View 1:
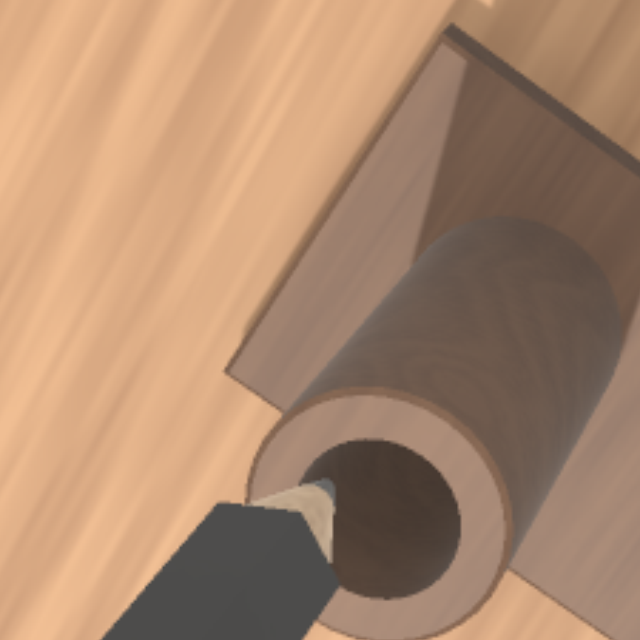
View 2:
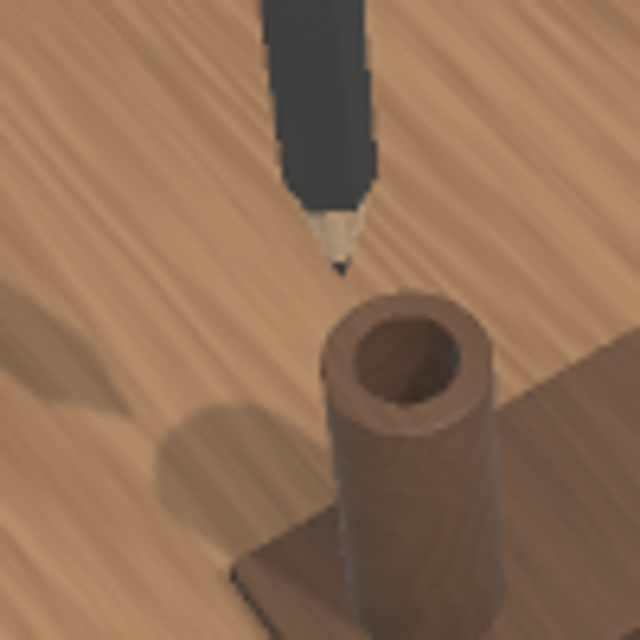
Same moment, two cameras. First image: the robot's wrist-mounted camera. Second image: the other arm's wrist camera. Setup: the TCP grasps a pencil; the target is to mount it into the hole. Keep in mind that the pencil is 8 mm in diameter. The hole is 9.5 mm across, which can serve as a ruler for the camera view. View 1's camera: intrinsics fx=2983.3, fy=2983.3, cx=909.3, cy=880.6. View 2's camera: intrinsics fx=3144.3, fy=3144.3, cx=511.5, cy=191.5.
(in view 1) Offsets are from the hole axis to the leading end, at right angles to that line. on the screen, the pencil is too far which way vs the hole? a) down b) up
b
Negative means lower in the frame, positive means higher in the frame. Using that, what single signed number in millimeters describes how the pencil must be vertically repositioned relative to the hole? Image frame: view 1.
-5.5 mm
